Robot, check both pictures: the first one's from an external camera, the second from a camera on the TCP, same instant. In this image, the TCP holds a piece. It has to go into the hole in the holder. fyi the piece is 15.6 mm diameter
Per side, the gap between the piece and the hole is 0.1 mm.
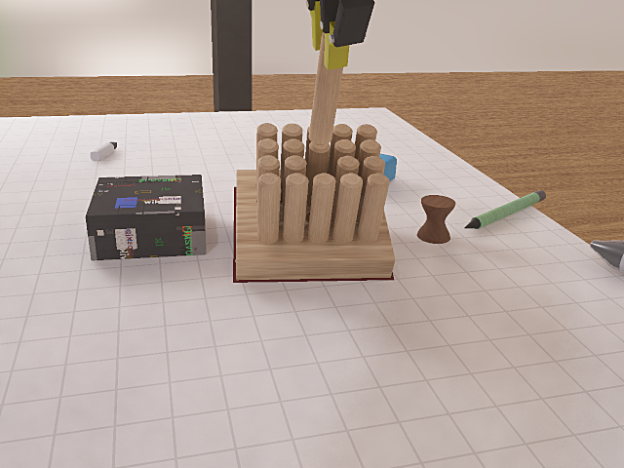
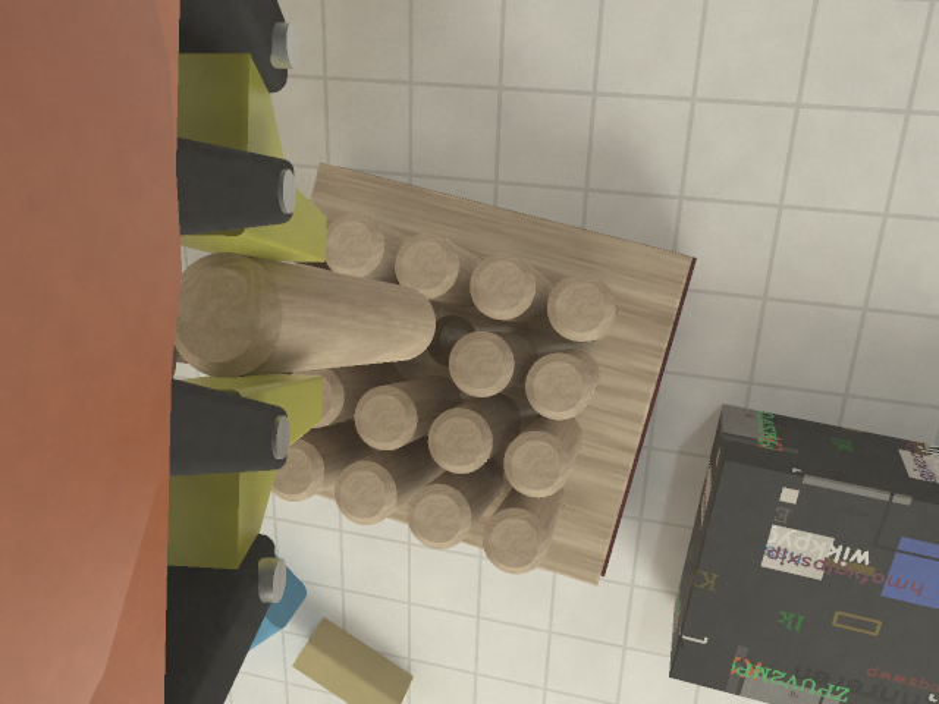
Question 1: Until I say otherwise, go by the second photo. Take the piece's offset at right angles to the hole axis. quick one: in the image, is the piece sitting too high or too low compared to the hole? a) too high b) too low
a

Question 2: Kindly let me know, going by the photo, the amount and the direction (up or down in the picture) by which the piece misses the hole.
Up, 4.2 mm

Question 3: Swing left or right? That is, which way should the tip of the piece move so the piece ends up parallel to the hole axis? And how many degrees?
Left, 2°

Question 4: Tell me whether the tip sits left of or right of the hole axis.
Right

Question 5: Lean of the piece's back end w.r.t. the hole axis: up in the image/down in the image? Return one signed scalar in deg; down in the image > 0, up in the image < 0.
0
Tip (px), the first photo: (319, 139)
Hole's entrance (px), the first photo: (316, 218)
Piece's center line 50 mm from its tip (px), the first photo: (329, 74)
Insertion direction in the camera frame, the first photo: [-0.07, 0.68, 0.73]
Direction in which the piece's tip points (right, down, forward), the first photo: [-0.11, 0.69, 0.71]
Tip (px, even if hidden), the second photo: (402, 323)
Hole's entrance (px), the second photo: (451, 341)
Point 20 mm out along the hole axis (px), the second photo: (437, 341)
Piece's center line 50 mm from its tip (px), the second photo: (306, 318)
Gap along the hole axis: 80.4 mm
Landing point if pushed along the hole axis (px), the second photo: (469, 327)
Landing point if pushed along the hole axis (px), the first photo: (311, 223)

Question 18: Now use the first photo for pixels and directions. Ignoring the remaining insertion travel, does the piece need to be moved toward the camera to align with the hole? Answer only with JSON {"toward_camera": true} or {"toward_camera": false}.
{"toward_camera": false}

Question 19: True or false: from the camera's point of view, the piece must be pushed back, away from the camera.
True
